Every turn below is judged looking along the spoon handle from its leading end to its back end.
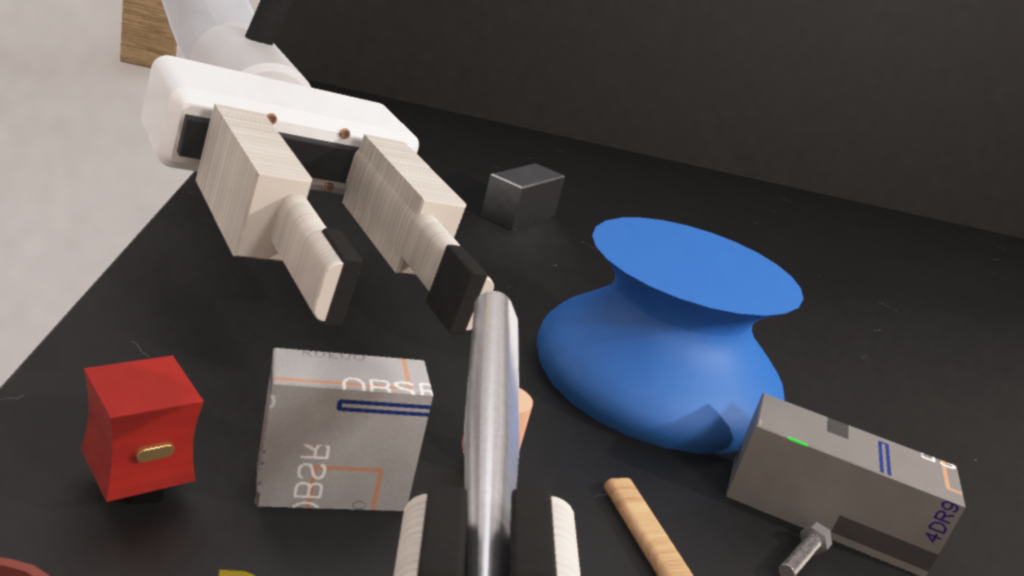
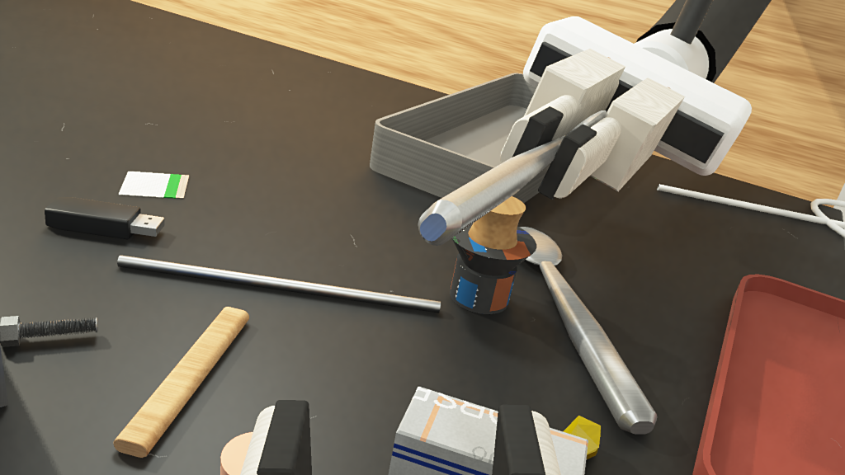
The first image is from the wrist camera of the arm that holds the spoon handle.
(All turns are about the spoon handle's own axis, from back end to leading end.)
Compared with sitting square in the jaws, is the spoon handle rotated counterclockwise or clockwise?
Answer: clockwise
